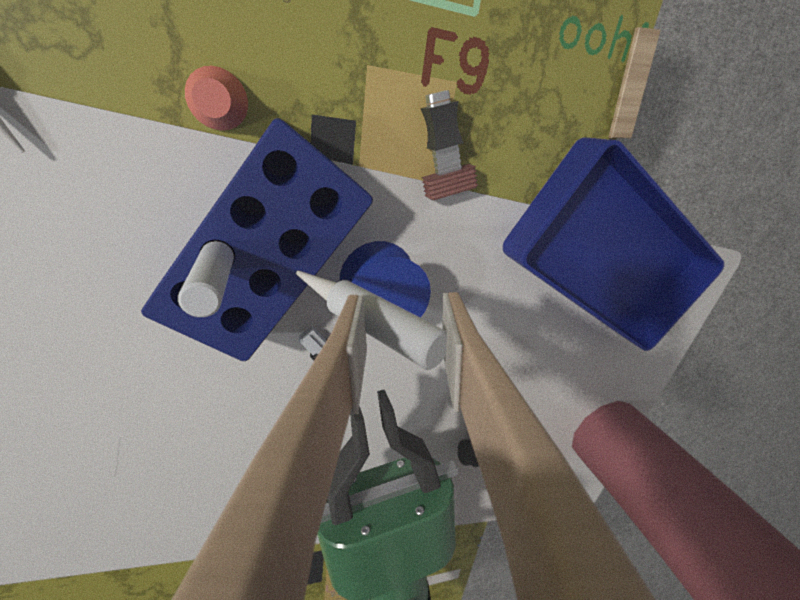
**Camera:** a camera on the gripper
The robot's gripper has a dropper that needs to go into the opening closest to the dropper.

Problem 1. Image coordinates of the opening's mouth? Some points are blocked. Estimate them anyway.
[294, 244]
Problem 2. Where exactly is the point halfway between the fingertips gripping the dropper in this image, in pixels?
[403, 322]
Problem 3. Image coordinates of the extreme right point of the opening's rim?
[310, 242]
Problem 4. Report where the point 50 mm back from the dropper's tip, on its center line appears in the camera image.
[372, 314]
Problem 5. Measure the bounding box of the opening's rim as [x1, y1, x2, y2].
[278, 228, 310, 259]
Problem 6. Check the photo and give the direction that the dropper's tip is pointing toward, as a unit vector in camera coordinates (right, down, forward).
[-0.72, -0.36, 0.60]
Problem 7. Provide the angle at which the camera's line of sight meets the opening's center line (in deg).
18 degrees
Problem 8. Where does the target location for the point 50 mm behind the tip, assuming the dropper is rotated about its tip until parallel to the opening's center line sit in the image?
[306, 327]
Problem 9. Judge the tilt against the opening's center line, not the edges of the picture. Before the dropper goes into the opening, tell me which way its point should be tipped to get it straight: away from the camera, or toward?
Away
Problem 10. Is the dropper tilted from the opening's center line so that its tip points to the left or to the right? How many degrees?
left, 29 degrees
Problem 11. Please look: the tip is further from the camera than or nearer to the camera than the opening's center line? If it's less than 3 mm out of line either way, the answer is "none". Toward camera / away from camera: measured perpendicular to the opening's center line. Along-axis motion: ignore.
further
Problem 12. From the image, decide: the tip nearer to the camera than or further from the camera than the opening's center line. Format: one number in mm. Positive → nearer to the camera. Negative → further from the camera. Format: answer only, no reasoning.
-5.1
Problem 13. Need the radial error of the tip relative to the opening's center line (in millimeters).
5.1 mm
